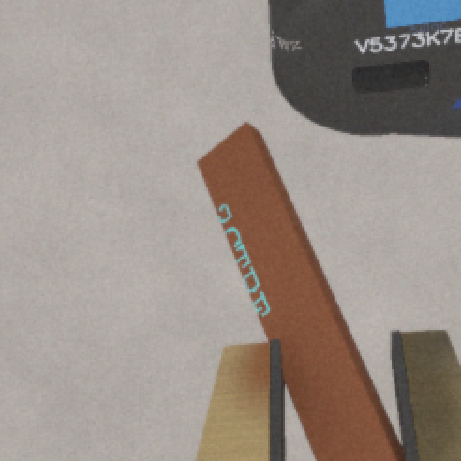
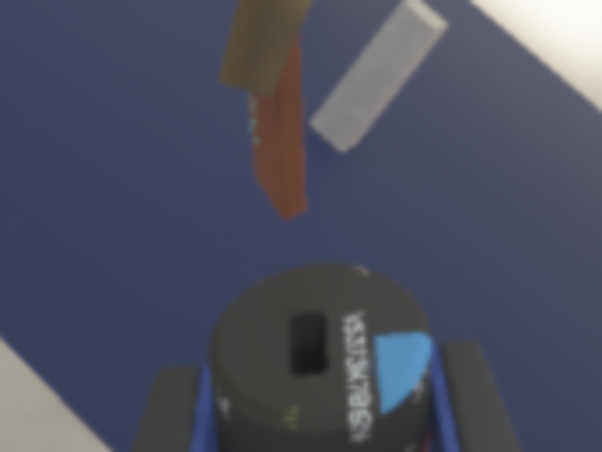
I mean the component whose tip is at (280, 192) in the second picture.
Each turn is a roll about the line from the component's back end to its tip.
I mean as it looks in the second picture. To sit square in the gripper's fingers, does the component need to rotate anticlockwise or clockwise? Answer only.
clockwise
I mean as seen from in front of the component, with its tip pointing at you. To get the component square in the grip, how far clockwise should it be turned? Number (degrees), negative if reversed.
-31
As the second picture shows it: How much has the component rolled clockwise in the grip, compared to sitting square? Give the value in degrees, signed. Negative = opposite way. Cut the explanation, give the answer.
-31
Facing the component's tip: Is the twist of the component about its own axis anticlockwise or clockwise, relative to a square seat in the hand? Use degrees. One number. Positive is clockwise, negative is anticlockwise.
31
